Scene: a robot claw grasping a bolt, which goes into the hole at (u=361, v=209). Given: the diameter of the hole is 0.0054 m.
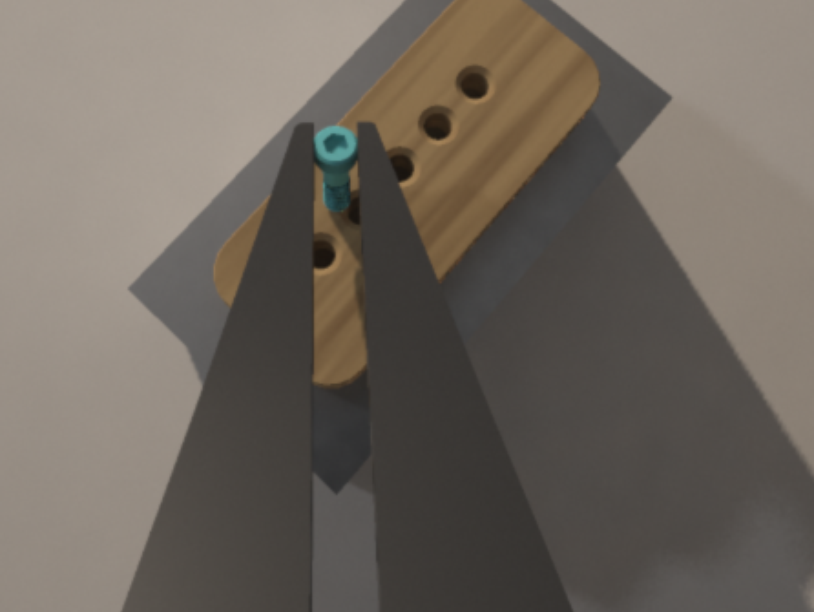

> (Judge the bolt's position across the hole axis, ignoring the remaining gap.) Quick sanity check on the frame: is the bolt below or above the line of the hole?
Above

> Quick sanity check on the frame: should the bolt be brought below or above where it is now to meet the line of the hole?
Below

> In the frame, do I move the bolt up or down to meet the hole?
down

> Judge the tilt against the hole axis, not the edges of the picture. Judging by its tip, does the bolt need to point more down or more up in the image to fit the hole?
up

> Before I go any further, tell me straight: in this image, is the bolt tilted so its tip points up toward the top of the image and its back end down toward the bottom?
No

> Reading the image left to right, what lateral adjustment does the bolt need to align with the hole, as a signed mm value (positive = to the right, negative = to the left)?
+4.5 mm

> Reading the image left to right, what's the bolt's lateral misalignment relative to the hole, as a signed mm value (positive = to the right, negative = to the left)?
-4.5 mm
